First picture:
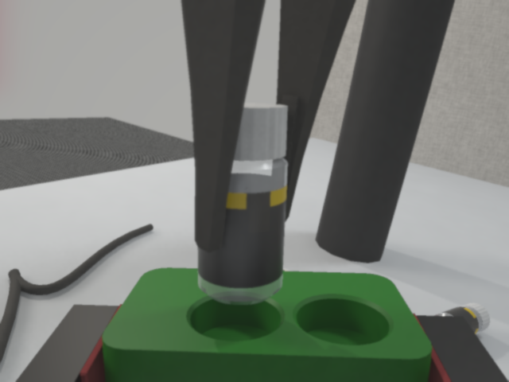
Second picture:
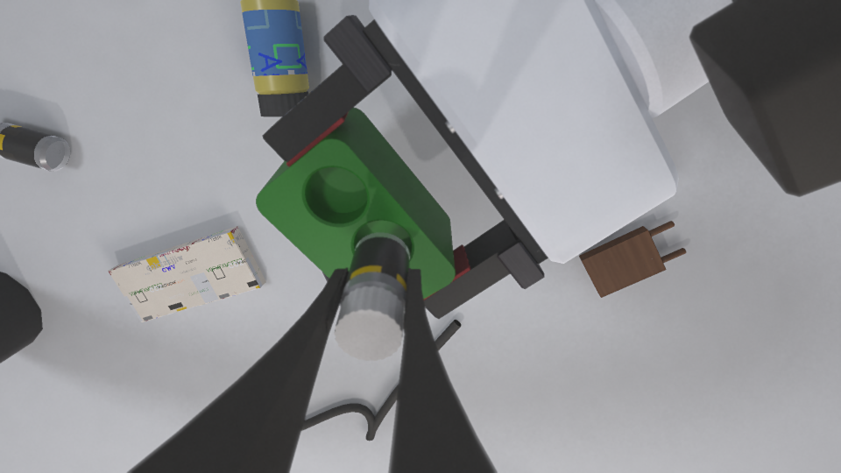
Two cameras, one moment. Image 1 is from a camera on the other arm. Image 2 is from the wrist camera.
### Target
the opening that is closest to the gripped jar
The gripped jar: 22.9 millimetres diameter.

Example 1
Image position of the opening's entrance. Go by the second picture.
[382, 247]
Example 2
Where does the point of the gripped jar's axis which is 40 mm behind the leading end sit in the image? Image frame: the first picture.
[242, 141]
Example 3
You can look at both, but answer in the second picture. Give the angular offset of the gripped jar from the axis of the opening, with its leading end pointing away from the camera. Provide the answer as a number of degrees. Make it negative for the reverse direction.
+1
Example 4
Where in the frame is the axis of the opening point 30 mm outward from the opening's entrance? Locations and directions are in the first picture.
[236, 211]
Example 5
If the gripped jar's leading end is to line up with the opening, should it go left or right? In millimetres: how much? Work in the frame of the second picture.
left, 0.4 mm
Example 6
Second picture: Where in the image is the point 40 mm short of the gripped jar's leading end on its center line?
[371, 317]
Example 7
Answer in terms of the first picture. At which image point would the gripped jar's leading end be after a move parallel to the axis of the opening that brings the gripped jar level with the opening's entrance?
[239, 317]
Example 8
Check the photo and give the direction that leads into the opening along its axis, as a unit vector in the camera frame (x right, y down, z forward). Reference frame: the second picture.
[0.02, -0.51, 0.86]
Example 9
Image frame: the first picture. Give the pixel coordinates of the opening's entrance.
[235, 313]
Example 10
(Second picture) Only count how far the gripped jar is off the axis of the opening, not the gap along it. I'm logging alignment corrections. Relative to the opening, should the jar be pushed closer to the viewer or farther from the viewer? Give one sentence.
It should be pushed farther from the viewer.
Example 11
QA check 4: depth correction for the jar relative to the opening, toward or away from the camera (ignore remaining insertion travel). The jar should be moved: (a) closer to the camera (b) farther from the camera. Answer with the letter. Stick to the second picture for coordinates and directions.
b
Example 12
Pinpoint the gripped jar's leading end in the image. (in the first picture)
[240, 287]
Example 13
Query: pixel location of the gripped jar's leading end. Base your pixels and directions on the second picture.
[382, 254]
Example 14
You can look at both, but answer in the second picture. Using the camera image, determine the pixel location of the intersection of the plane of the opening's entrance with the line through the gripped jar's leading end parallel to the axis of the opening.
[384, 242]
